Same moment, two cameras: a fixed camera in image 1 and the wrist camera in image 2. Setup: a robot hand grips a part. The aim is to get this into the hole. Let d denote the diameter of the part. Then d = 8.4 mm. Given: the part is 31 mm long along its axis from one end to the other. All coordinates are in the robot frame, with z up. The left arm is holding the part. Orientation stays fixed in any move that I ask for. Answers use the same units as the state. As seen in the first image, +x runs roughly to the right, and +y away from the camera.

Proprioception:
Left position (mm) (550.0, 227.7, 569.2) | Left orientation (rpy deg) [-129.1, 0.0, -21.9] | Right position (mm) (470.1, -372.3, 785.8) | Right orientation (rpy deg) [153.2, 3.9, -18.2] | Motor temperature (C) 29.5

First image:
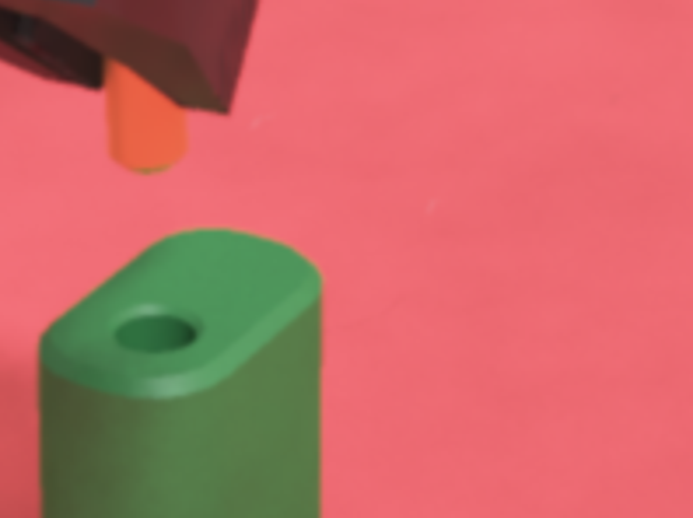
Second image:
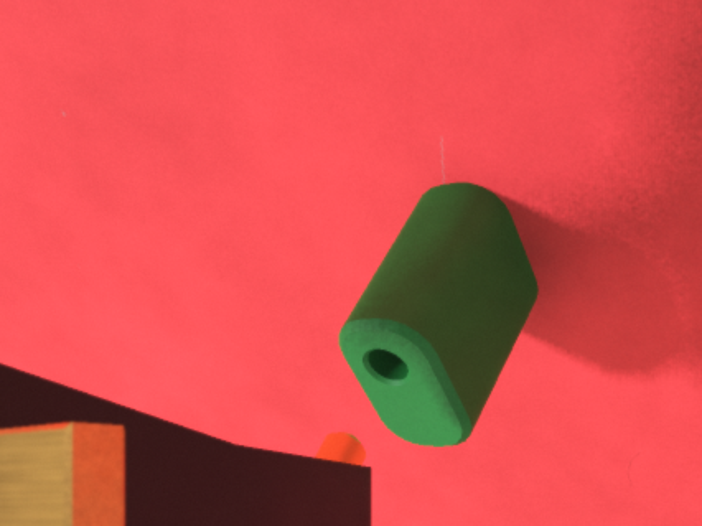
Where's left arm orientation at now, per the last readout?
[-129.1, 0.0, -21.9]

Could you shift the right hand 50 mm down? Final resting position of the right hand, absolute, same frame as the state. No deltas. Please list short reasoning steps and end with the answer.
Now at (470.1, -372.3, 785.8)
Move by (0.0, 0.0, -50.0)
x: 470.1 + 0.0 = 470.1
y: -372.3 + 0.0 = -372.3
z: 785.8 - 50.0 = 735.8
Final answer: (470.1, -372.3, 735.8)

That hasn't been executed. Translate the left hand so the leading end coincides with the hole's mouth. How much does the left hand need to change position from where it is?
(0.6, -0.5, -19.2)
